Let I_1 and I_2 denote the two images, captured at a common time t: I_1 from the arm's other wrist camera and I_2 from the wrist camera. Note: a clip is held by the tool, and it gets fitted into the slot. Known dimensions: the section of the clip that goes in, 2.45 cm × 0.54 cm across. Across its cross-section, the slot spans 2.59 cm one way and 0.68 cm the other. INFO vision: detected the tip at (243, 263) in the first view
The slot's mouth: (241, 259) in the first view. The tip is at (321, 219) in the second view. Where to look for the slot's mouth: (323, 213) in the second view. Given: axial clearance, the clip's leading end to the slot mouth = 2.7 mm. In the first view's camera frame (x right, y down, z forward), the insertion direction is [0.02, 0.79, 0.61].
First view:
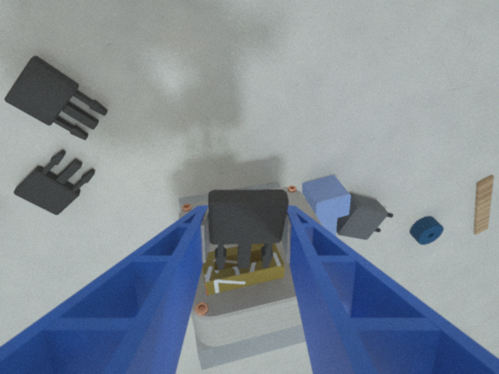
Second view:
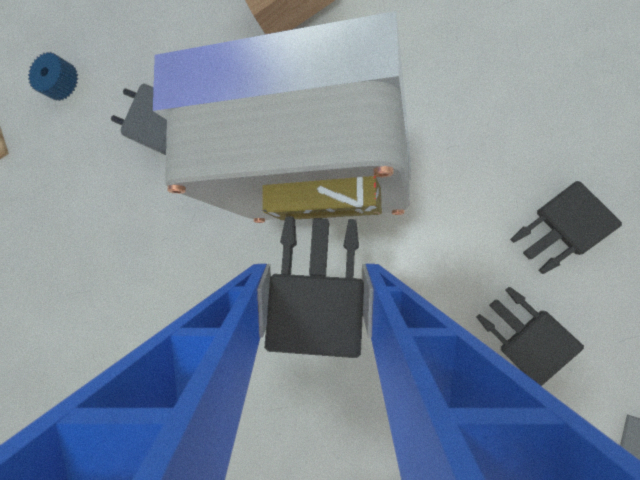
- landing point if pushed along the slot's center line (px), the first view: (243, 267)
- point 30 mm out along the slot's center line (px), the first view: (238, 210)

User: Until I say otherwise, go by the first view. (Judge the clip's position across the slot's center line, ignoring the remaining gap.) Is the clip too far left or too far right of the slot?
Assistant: right

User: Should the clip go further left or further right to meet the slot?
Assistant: left
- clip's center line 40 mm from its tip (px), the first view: (248, 197)

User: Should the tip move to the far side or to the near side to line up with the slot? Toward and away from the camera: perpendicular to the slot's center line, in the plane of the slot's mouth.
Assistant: far side
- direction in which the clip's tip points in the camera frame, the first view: [-0.06, 0.75, 0.66]
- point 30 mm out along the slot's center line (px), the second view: (325, 306)
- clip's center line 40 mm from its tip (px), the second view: (312, 350)

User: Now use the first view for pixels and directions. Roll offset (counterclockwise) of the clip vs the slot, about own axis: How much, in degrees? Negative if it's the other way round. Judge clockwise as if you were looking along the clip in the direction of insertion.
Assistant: -9.8

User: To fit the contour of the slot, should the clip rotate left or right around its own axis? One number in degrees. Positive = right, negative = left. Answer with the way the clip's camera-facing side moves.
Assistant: 9.8

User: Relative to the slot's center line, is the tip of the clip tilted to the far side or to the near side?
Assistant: far side

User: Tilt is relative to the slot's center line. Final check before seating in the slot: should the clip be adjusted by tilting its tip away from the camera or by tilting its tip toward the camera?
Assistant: It should be adjusted by tilting its tip 3.9° toward the camera.

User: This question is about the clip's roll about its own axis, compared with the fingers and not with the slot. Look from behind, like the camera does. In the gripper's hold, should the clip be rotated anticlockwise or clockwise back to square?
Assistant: It should be rotated clockwise by 4.6 degrees.

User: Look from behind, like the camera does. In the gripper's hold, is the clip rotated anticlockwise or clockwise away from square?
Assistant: It's rotated anticlockwise by 4.6 degrees.
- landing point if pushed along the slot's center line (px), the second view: (321, 211)

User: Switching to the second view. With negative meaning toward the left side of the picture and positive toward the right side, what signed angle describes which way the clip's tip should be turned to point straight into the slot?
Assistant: -4.5°
